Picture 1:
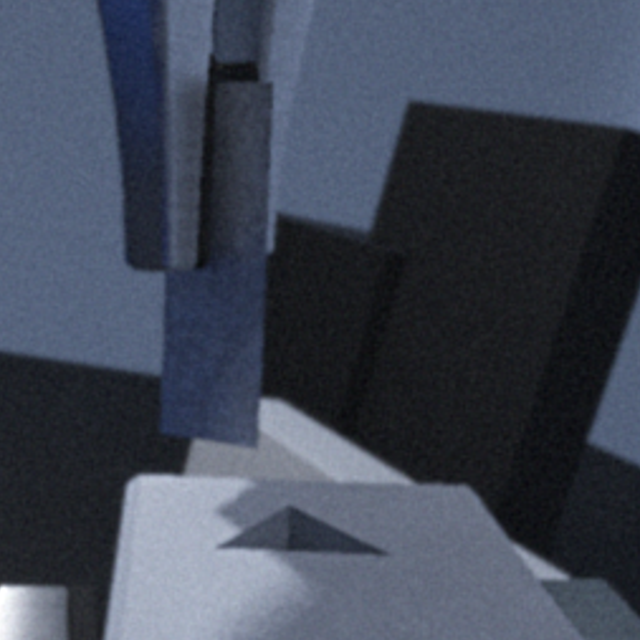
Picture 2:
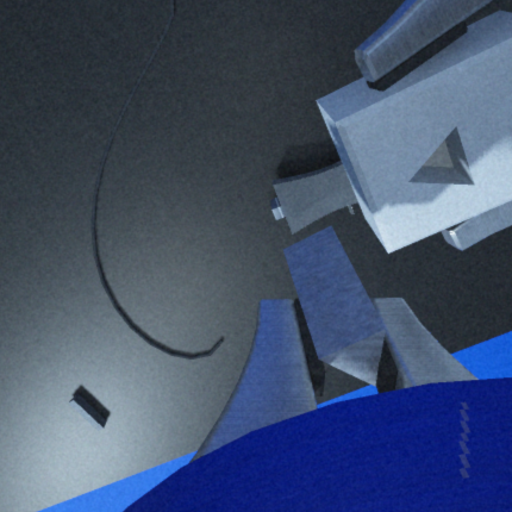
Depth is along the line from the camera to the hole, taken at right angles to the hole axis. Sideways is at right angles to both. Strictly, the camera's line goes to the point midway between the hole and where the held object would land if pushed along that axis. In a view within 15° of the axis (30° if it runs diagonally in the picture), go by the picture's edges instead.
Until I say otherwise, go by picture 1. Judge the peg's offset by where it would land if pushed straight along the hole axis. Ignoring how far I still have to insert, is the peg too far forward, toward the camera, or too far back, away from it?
It's too far back.
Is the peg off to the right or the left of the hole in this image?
The left
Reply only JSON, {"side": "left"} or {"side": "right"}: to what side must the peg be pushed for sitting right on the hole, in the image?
{"side": "right"}
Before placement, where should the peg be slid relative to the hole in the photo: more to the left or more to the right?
It should be slid more to the right.
